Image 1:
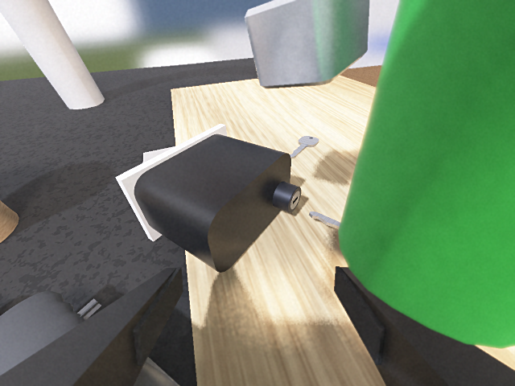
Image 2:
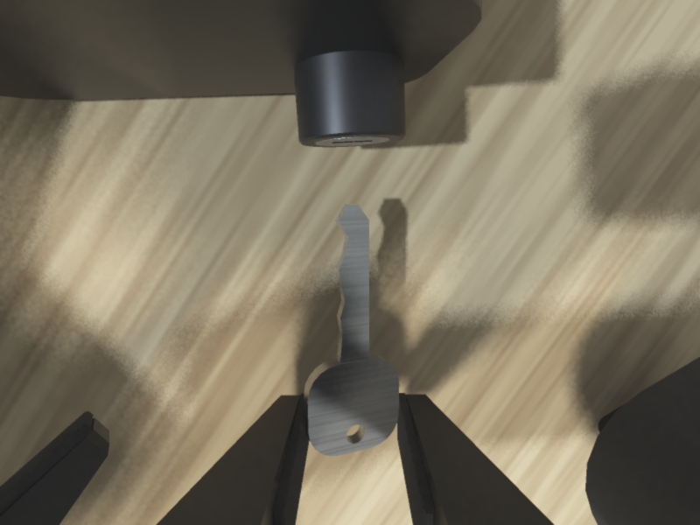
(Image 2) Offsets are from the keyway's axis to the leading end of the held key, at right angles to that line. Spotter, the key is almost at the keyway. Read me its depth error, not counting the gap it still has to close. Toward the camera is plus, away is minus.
-6 mm
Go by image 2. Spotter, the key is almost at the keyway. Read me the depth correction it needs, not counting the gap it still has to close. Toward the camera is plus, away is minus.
+6 mm
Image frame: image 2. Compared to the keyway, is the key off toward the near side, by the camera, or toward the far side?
Toward the far side, 6 mm.
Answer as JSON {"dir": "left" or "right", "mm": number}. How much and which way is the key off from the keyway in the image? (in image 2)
{"dir": "left", "mm": 1}
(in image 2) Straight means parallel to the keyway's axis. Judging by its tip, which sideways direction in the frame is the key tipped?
Right
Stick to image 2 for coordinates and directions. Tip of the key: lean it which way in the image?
Left
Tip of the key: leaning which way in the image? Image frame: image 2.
Right
